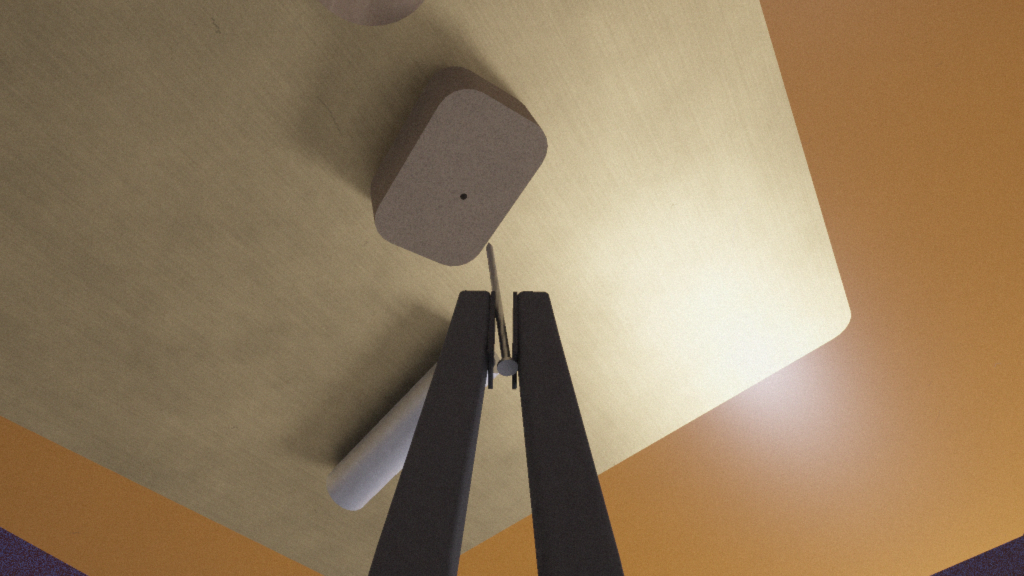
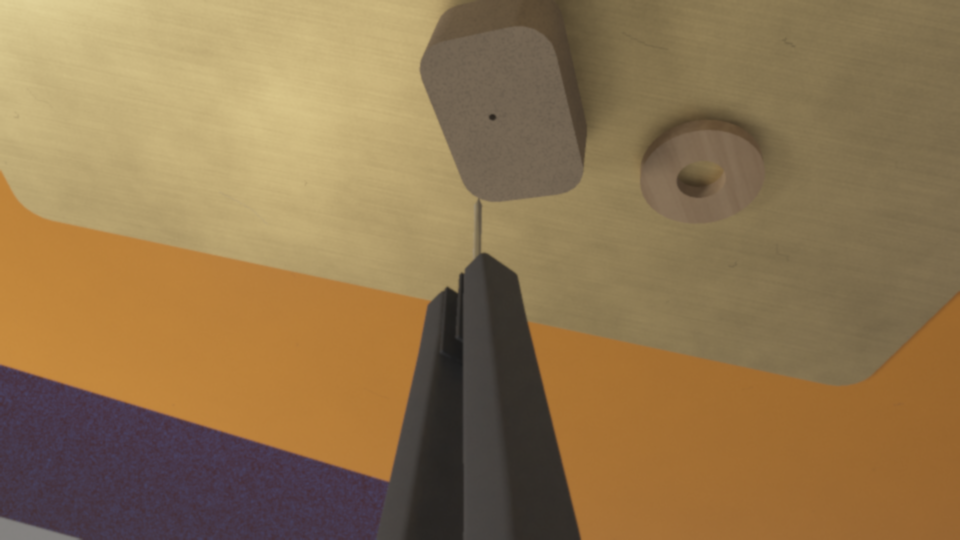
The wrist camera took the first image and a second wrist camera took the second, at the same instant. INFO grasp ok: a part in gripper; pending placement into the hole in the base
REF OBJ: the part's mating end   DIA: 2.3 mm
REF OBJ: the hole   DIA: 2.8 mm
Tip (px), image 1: [488, 242]
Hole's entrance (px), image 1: [463, 196]
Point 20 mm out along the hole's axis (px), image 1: [473, 222]
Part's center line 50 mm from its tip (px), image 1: [502, 330]
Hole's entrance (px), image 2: [492, 117]
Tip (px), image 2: [478, 198]
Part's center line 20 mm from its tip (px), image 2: [477, 241]
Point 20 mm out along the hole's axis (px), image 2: [483, 152]
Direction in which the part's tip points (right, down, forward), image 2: [0.01, -0.69, 0.72]
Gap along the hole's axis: 39 mm
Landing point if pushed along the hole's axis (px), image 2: [497, 125]
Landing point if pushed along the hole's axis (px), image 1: [466, 188]
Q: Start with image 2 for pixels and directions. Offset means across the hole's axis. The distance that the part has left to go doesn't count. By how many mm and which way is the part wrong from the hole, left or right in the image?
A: 2 mm right
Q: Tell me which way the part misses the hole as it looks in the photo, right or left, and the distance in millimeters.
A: Right, 2 millimeters
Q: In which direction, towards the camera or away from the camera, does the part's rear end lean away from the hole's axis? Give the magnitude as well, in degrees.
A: Towards, 5.0 degrees
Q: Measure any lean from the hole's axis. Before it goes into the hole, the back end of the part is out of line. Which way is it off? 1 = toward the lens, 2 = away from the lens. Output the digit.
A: 1
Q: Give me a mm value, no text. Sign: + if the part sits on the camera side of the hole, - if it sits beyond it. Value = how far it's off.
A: -3
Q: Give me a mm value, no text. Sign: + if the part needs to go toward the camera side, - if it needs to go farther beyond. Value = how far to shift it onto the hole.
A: 3
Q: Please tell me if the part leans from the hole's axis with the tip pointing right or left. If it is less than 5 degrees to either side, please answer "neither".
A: Left
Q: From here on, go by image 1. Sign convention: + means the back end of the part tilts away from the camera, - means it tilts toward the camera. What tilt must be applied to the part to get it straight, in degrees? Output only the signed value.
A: +7.0
